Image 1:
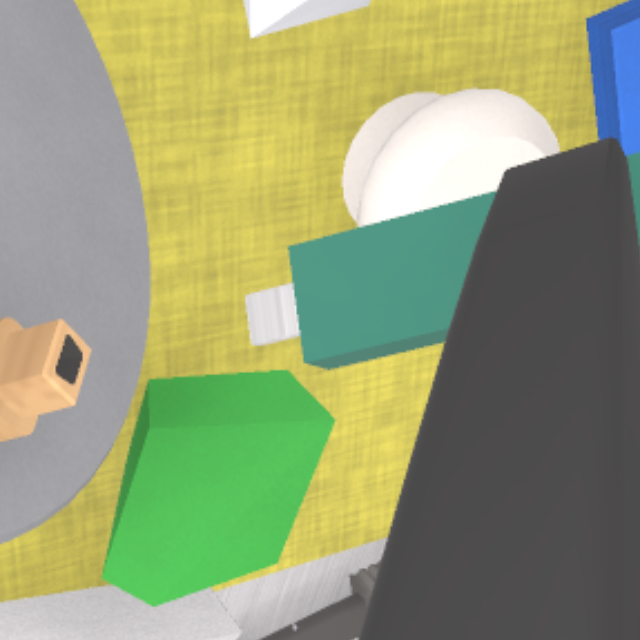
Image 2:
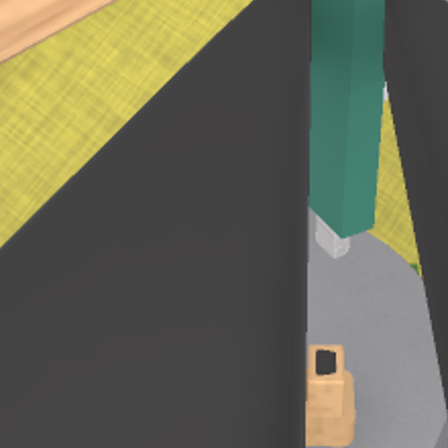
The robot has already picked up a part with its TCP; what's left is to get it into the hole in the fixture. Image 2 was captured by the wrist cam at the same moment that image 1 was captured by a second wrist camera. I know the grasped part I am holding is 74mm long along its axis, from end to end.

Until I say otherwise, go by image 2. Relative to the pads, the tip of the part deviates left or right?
Left

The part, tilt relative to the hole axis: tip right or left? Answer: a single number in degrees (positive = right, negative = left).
-1.4

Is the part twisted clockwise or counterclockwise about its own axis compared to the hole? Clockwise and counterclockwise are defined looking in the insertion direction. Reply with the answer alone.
Counterclockwise

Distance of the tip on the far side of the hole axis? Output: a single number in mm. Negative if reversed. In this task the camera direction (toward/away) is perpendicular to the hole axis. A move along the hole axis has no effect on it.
-1.3

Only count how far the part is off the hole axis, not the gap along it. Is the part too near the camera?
Yes

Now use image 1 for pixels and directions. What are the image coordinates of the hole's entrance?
[69, 361]

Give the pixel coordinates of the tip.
[254, 322]

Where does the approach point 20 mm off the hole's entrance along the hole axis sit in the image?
[213, 321]

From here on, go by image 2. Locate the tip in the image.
[332, 246]

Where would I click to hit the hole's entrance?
[326, 362]

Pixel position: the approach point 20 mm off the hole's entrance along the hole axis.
[328, 268]

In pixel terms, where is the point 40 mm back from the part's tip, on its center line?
[345, 22]

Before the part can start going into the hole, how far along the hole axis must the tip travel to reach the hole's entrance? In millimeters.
25.4 mm

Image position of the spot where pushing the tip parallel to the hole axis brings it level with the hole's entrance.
[329, 367]

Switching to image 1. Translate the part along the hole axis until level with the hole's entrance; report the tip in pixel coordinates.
[70, 372]
